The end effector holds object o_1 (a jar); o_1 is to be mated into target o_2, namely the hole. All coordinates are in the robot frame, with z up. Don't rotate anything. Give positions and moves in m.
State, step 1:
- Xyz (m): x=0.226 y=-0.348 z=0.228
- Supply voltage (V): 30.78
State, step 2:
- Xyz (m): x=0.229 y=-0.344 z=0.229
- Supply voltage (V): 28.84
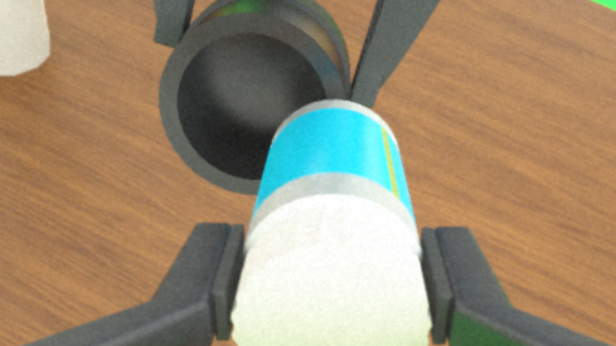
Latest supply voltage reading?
28.84 V
